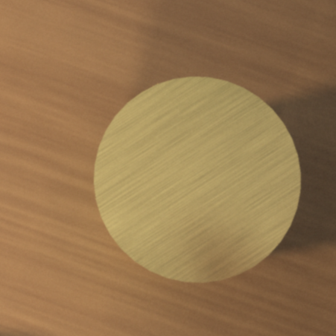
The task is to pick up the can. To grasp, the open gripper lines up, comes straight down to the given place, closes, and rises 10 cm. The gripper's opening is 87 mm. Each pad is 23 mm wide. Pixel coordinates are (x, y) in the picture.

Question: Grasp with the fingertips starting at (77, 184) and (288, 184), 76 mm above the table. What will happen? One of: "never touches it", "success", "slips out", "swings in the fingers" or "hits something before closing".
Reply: success
